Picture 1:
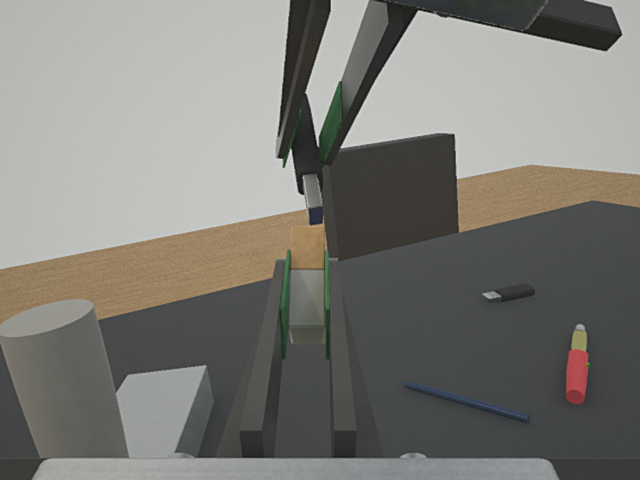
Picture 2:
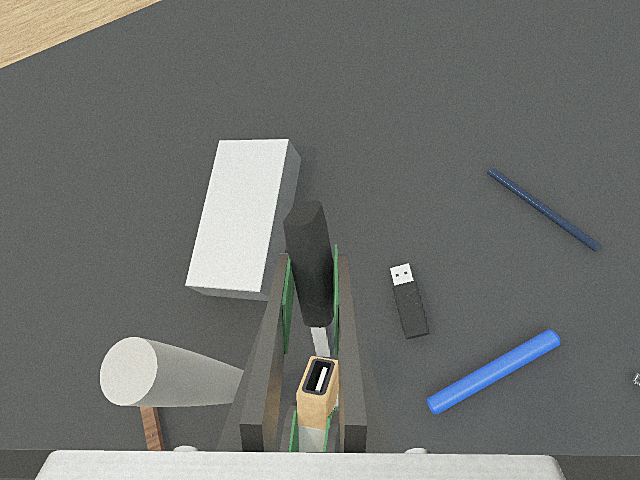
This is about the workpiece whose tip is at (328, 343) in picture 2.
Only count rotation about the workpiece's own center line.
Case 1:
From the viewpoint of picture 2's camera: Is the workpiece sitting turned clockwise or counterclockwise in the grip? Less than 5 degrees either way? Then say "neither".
Clockwise
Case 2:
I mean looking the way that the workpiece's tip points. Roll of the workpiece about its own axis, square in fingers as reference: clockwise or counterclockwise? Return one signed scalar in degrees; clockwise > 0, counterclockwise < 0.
14
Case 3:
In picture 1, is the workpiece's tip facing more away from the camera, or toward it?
Toward
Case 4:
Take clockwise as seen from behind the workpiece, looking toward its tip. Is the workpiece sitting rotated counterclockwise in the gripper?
No
